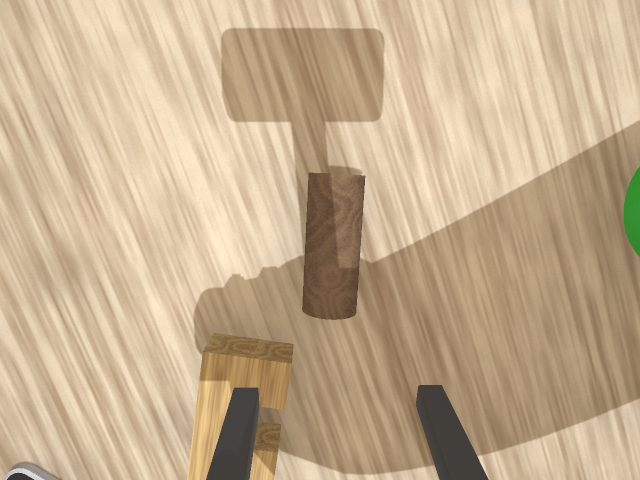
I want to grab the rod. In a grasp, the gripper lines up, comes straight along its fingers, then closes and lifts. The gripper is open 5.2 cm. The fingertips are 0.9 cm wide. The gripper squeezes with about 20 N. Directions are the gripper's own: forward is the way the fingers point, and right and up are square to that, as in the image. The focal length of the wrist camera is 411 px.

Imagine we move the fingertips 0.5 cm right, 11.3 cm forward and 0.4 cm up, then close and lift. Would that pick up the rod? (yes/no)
yes

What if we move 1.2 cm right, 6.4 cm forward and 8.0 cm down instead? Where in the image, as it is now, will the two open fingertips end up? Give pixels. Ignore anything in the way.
(300, 422) and (394, 420)

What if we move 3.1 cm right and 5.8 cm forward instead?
(339, 302) and (452, 302)
